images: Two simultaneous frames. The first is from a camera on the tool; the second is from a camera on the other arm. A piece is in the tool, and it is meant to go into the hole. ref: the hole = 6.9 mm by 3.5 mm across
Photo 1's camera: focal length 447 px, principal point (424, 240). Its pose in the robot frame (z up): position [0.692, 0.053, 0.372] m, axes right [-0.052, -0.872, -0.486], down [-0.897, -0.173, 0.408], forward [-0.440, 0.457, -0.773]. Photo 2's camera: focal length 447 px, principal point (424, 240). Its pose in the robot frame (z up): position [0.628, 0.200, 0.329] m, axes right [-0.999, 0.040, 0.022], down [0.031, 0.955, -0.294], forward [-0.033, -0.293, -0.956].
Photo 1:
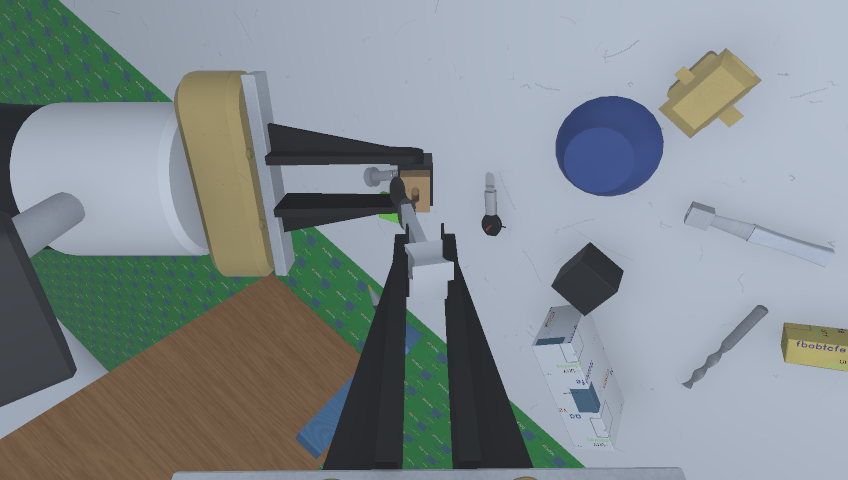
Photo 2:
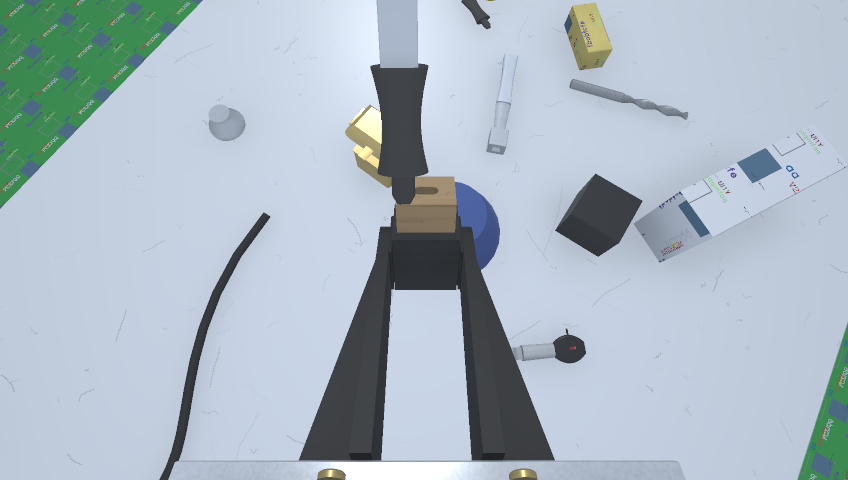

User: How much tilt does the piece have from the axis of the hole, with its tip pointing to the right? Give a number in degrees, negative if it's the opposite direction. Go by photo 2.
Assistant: 0.1
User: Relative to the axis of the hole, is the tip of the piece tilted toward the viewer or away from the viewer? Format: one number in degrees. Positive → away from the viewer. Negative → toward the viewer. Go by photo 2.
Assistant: -10.3
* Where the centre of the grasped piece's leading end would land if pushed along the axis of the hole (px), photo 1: (394, 182)
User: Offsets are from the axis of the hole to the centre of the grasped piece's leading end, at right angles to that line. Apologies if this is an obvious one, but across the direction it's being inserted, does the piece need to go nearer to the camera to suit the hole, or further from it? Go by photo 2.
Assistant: further
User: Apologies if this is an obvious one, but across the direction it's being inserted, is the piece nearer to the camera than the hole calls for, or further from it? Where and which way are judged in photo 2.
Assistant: nearer
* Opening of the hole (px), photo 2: (426, 190)
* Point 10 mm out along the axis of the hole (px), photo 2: (426, 160)
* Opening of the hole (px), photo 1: (415, 195)
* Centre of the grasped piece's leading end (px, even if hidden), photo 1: (394, 184)
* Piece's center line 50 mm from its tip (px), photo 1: (413, 232)
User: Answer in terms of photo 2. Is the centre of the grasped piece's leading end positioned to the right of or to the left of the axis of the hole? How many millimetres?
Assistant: Left, 6 mm
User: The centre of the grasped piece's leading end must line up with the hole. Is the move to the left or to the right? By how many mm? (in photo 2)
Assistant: Right, 6 mm
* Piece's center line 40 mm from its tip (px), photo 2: (398, 40)
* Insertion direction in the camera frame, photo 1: [-0.01, -0.44, 0.90]
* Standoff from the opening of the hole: 2 mm
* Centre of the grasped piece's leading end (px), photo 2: (404, 203)
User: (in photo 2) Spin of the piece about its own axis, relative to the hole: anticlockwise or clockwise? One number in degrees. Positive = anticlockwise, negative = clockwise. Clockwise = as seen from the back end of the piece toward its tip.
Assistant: 2.1
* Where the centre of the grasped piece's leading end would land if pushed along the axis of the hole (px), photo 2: (404, 210)
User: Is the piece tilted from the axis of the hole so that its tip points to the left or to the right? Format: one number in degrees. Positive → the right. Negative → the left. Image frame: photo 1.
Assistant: -10.2
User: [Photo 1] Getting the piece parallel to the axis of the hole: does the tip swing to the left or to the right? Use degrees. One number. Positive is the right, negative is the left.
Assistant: 10.2
